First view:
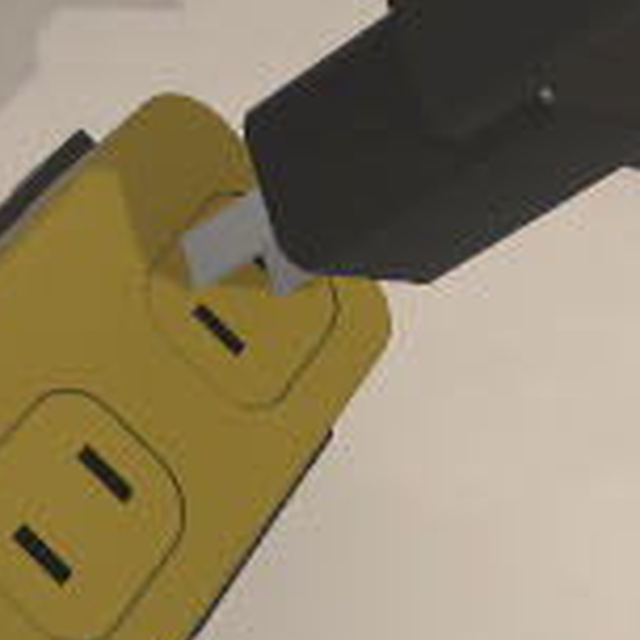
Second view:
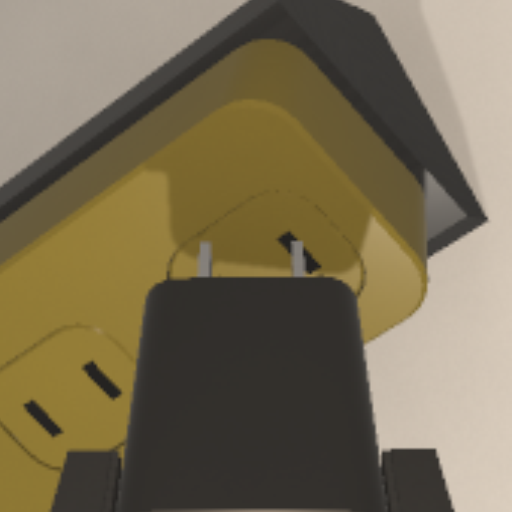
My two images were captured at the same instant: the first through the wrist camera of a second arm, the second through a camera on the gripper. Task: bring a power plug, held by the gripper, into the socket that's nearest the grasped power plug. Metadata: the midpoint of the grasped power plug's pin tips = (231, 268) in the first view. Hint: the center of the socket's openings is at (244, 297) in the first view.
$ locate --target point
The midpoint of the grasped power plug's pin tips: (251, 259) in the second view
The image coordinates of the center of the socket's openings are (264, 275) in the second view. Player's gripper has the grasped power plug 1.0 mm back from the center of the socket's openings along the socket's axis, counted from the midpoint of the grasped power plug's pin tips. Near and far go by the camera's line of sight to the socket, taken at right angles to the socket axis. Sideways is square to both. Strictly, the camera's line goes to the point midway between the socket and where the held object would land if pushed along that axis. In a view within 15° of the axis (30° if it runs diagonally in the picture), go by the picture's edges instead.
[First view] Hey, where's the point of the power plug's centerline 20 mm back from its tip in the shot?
(353, 189)
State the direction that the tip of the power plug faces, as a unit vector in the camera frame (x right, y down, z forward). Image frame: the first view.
[-0.69, 0.48, 0.54]
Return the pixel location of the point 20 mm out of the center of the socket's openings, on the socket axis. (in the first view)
(350, 218)
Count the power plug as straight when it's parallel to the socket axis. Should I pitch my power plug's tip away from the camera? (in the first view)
Yes.
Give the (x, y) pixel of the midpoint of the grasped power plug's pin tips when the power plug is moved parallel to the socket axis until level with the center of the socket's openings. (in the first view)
(226, 272)
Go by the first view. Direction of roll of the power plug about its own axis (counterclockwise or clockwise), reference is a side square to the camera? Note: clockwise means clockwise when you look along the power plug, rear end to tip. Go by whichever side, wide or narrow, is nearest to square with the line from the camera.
Clockwise
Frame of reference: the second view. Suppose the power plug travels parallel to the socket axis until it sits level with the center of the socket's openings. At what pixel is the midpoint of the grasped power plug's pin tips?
(252, 255)
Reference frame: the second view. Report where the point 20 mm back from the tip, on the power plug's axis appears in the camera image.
(252, 355)
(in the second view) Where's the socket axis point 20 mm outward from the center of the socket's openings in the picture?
(246, 371)
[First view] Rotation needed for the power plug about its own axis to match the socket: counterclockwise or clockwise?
Counterclockwise
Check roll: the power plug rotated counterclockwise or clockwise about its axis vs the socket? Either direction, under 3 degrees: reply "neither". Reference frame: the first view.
Clockwise
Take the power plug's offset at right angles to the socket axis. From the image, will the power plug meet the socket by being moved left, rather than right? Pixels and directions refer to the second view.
No
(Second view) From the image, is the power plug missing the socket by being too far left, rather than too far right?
Yes
